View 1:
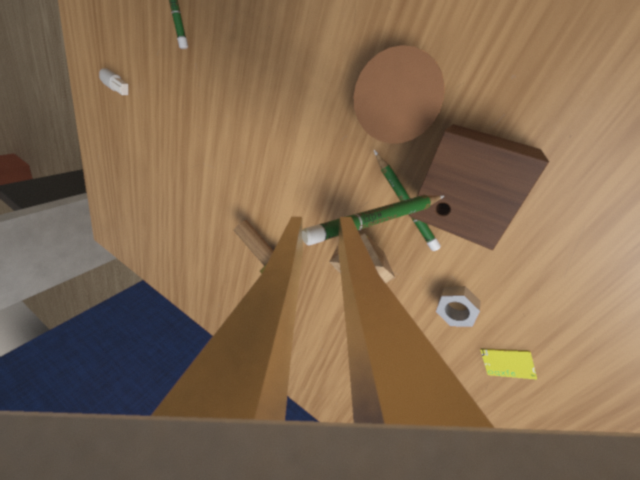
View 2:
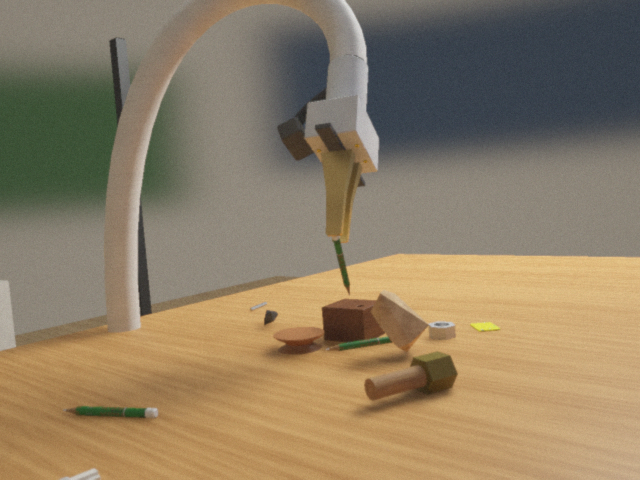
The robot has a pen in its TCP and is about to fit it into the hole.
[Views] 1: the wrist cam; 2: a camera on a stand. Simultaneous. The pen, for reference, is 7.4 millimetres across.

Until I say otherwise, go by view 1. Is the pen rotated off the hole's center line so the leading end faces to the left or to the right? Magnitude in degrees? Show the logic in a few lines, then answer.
Leading end at (443, 196)
50 mm back along its center line: (371, 217)
If it were straight, that would be at (425, 231)
The difference has a component of 56.8 px to the left
At about 2.39 px/mm, that's 56.8 / 2.39 = 23.8 mm
Its tail end leans asin(23.8 / 50) = 28° that way, so its leading end points to the right
Answer: right, 28°
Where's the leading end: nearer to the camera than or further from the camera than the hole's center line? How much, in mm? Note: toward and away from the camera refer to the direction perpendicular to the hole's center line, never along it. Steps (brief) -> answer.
View 1: leading end at (443, 196), hole at (442, 209)
View 2: leading end at (349, 295), hole at (360, 305)
Let g be the gap along the axis, d the offset away from view 1's camera, and s the offset to the right in view 1
s ≈ -2.6 mm
In view 1 it looks -6.5 mm out along the axis: 0.34 g + 0.94 d + 0.02 s = -6.5
In view 2 it looks 12.5 mm out along the axis: 0.98 g - 0.1 d + 0.17 s = 12.5
Solving: g = 12.1 mm, d = -11.2 mm
Answer: nearer, 11.2 mm
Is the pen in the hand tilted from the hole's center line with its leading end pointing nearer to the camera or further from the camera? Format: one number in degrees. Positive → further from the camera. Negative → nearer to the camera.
-10
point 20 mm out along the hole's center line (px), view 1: (437, 221)
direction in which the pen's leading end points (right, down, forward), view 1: [0.86, -0.24, 0.44]
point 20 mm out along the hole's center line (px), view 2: (358, 288)
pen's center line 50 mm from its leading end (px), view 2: (341, 259)
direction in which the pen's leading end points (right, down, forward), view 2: [0.21, 0.82, 0.53]
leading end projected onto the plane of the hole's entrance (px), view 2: (350, 305)
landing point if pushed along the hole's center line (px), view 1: (446, 190)
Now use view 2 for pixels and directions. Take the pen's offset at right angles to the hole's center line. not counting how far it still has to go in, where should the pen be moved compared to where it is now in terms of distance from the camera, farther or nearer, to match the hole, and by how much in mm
nearer, 3.7 mm
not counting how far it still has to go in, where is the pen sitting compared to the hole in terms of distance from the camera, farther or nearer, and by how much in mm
farther, 3.7 mm
